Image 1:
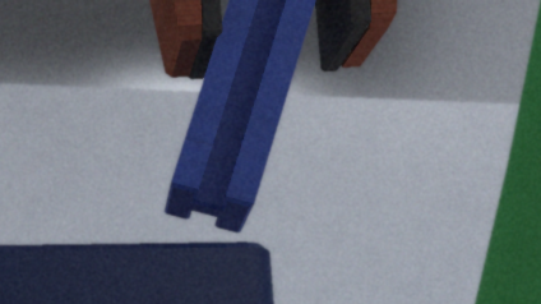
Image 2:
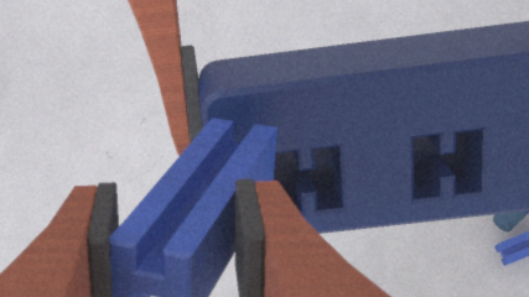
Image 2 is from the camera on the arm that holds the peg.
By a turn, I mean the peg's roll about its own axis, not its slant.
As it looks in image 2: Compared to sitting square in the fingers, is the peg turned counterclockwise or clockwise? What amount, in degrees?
2° clockwise

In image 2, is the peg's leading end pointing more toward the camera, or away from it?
away

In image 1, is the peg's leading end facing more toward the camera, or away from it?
toward
